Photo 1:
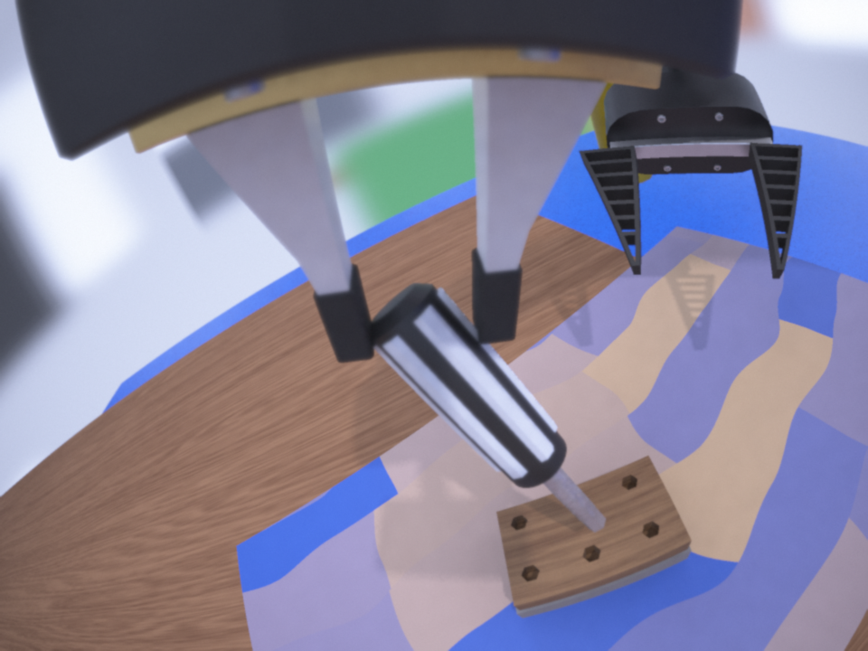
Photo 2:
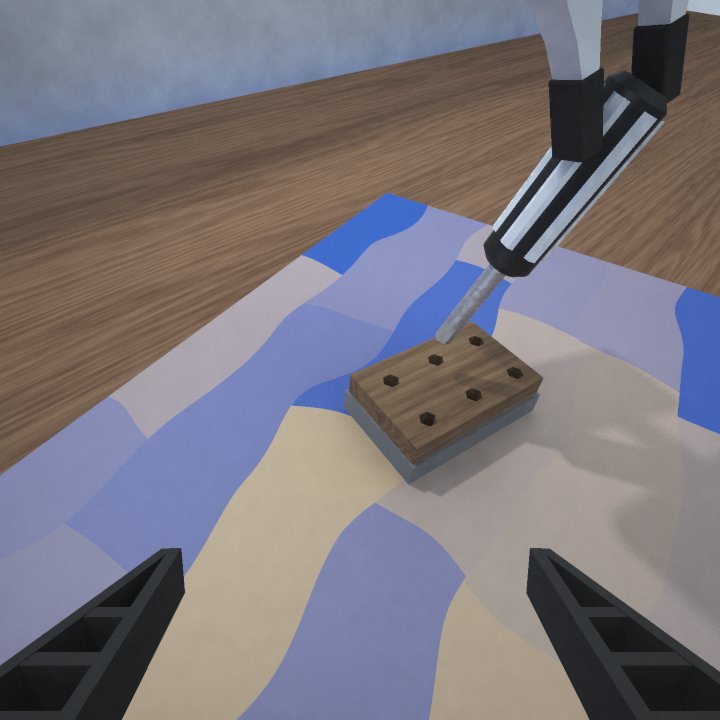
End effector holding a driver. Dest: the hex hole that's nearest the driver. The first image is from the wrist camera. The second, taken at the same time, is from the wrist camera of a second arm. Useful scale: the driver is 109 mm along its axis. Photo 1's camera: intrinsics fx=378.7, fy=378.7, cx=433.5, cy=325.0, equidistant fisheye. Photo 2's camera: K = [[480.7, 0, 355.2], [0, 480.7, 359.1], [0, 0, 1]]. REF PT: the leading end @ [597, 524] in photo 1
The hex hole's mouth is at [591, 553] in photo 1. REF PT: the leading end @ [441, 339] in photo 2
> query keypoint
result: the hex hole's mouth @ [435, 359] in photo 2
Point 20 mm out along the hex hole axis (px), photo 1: [588, 537]
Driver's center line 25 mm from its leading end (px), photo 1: [567, 492]
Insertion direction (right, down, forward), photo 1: [0.38, 0.77, 0.51]
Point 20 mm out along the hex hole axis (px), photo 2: [443, 327]
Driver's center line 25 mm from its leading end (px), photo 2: [475, 297]
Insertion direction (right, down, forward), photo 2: [-0.06, 0.72, 0.69]
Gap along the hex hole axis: 18.4 mm
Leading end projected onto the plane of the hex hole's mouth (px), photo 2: [434, 369]
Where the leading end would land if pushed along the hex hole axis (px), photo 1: [599, 540]

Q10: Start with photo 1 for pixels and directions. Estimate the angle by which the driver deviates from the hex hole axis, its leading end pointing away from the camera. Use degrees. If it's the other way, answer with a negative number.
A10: -10

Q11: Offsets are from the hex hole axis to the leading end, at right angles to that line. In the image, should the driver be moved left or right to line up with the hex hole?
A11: Left

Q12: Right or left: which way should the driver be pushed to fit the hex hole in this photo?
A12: It should be pushed to the left.

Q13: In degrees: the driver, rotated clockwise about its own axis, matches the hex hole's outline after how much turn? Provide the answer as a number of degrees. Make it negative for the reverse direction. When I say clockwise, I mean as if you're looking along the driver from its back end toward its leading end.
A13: 0

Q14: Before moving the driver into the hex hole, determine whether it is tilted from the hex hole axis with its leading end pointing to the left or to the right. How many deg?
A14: 19 degrees right

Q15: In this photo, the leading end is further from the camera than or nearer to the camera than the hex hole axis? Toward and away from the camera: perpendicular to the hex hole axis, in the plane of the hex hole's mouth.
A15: Further

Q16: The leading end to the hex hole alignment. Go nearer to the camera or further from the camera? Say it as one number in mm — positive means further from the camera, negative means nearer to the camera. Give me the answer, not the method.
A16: -5.3
